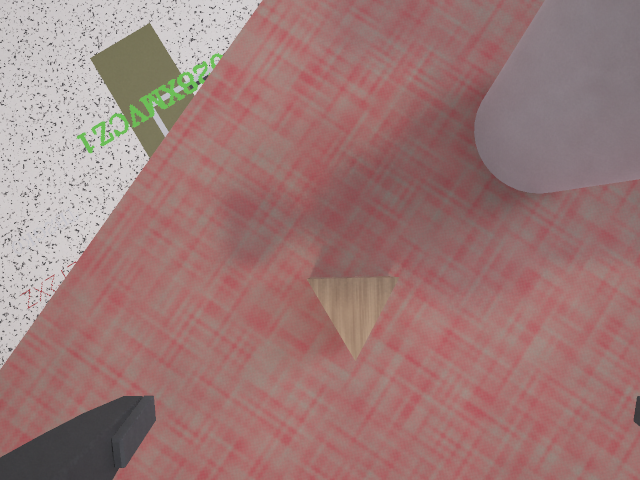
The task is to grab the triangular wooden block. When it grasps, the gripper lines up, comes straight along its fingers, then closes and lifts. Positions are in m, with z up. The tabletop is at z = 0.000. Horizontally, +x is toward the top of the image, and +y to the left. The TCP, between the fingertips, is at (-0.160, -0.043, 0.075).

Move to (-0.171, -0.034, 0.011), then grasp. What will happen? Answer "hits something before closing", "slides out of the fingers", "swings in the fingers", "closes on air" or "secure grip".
closes on air
